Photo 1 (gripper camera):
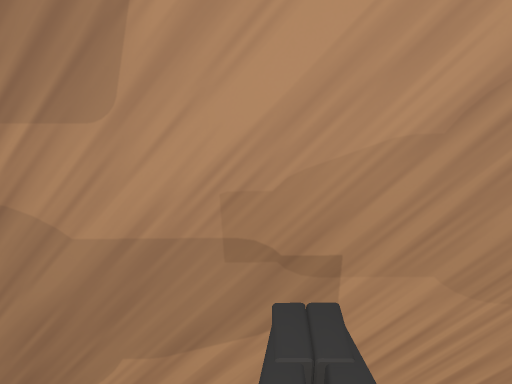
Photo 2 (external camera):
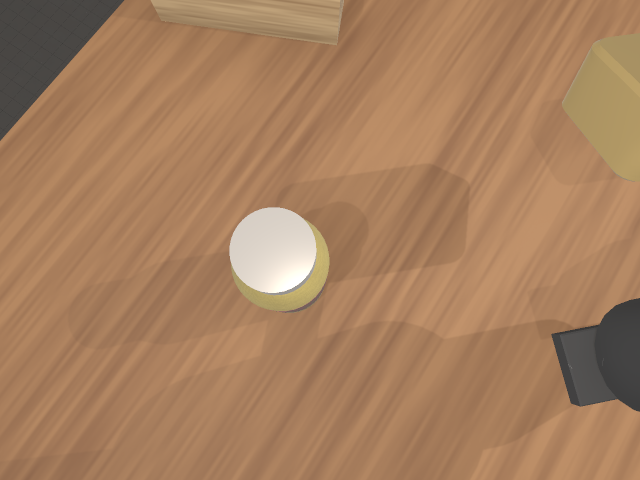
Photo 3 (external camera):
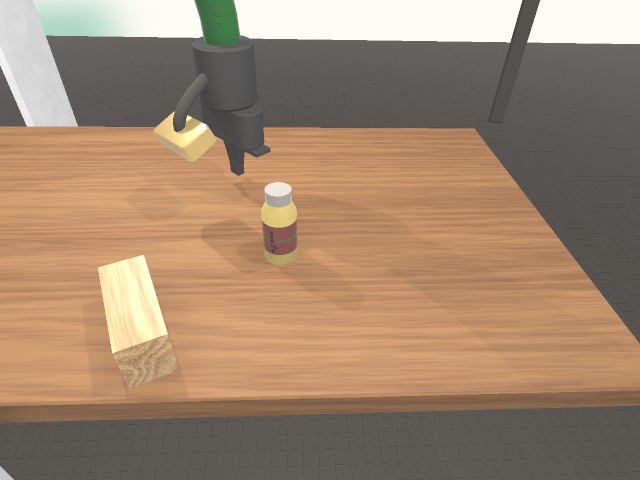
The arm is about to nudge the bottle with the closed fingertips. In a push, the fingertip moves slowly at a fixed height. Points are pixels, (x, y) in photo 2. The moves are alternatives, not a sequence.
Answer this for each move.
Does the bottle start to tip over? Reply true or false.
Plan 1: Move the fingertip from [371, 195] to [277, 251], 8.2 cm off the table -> true
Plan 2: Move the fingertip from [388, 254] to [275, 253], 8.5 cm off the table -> true
